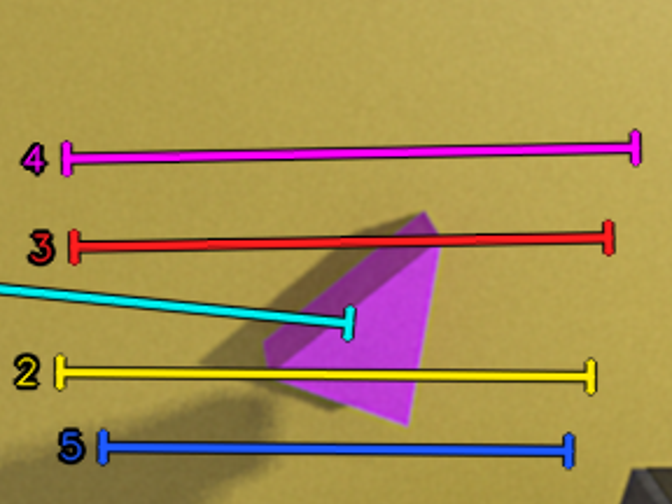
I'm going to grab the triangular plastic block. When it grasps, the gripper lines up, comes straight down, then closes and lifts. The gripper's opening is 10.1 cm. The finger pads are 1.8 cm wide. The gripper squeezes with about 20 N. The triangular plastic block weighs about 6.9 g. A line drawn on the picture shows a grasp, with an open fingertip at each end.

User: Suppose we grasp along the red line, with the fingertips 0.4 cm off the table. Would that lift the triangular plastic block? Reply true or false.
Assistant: true
